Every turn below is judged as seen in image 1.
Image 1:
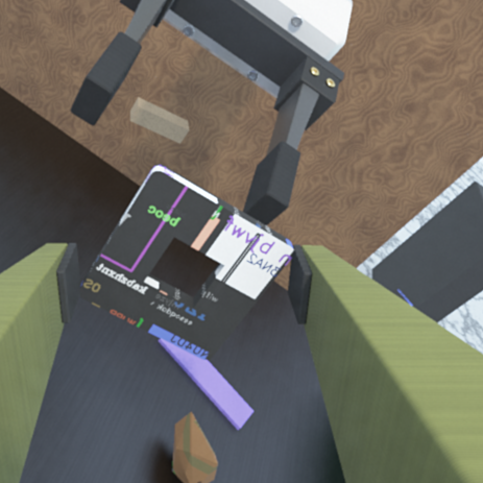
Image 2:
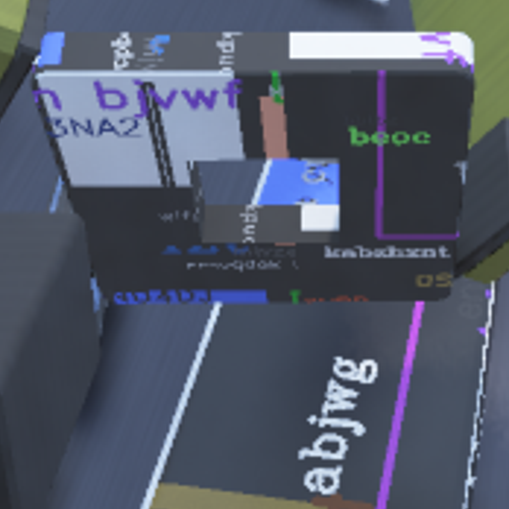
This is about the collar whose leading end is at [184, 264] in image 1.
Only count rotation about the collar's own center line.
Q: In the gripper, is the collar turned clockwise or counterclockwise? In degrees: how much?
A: clockwise, 31°
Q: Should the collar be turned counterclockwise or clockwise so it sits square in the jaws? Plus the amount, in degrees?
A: counterclockwise, 31°
